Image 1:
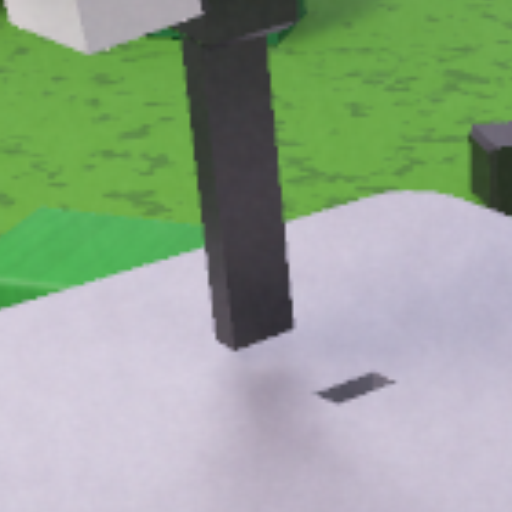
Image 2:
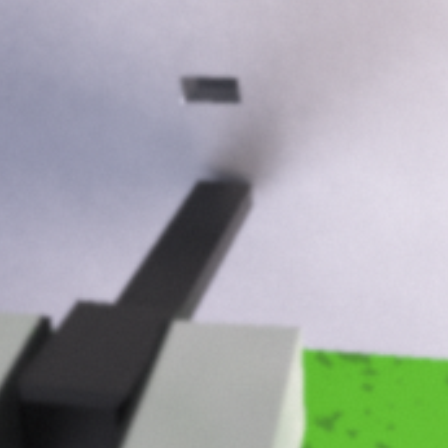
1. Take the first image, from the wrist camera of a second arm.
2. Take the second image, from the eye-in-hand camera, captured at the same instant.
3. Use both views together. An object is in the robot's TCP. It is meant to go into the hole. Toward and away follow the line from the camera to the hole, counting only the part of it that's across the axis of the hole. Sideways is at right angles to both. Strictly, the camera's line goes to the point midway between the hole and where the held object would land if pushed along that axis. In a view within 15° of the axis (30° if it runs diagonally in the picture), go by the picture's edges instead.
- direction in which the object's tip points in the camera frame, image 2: [0.10, -0.38, 0.92]

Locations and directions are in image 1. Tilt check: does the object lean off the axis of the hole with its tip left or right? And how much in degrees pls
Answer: right, 1 deg
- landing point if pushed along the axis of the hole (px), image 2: (230, 186)
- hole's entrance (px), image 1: (355, 387)

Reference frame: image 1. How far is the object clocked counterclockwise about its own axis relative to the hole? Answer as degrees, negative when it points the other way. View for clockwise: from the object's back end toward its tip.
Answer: -5
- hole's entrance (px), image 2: (210, 90)
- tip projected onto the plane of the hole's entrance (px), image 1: (256, 349)
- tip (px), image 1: (255, 334)
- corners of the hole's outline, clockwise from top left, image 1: (312, 393), (371, 371), (396, 381), (337, 403)

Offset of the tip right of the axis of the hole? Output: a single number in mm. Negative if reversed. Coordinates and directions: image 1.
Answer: -10.2

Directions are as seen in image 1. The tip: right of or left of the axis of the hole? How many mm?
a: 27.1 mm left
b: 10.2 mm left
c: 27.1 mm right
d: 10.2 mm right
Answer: b
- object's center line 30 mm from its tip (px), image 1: (227, 76)
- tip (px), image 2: (225, 193)
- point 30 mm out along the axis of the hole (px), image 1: (340, 116)
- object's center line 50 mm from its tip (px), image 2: (79, 431)
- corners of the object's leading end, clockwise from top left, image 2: (197, 179), (252, 184), (253, 206), (198, 201)
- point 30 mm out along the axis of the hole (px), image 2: (111, 204)

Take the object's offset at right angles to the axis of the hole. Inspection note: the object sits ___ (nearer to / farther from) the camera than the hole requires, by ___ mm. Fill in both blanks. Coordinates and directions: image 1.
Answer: Farther from, 11.3 mm

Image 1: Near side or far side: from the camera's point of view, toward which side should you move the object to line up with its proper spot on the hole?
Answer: Near side

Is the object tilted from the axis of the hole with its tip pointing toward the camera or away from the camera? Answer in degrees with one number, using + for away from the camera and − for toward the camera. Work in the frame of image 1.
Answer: 5

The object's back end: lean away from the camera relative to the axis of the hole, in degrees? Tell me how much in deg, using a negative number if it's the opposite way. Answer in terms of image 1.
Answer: -5
